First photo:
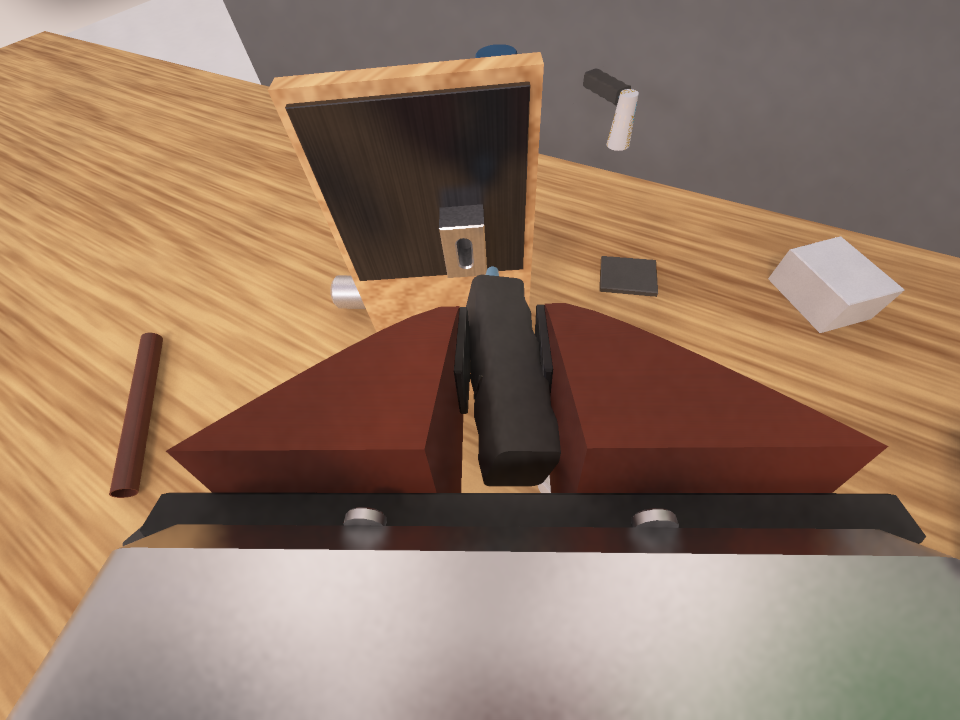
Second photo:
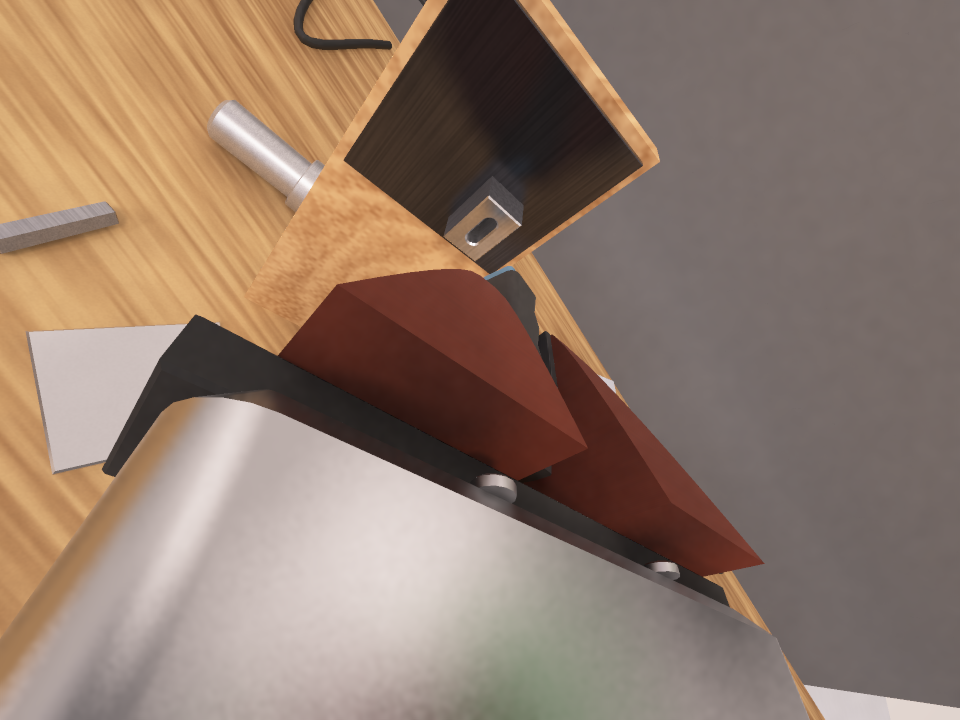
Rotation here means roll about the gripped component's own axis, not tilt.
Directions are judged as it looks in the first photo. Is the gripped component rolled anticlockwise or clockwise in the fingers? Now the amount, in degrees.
Clockwise, 15°
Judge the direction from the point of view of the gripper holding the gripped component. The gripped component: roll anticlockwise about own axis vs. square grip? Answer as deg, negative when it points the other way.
-15
